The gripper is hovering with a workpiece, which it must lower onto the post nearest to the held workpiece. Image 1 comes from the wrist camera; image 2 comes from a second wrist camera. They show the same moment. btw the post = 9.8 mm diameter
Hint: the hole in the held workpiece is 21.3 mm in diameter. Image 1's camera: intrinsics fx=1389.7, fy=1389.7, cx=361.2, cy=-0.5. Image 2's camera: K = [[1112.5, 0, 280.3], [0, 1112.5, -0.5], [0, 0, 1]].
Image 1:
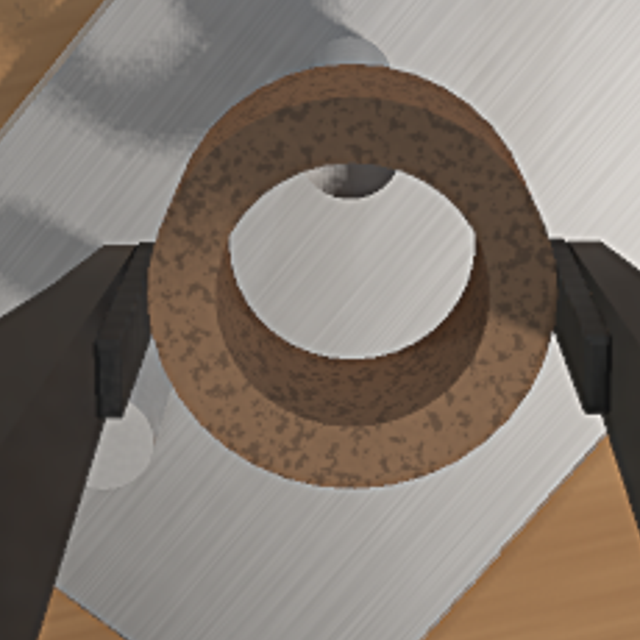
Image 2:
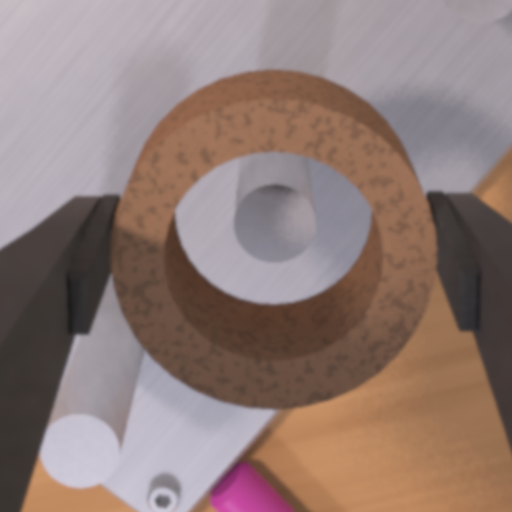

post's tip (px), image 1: [350, 148]
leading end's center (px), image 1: [352, 242]
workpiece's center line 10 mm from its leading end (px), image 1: [352, 282]
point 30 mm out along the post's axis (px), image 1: [350, 255]
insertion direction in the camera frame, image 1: [-0.01, -0.15, 0.99]
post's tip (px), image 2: [274, 223]
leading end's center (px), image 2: [273, 211]
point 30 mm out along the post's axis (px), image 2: [275, 338]
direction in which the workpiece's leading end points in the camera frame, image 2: [-0.01, -0.16, 0.99]
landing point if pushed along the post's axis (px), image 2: [273, 179]
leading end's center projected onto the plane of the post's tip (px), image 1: [351, 205]
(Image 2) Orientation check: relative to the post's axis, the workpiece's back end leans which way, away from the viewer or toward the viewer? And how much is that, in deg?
0°
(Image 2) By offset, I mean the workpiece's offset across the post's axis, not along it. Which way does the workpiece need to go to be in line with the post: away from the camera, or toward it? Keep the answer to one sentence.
It needs to go away from the camera.
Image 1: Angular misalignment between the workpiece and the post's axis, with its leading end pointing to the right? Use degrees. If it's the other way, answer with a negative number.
0
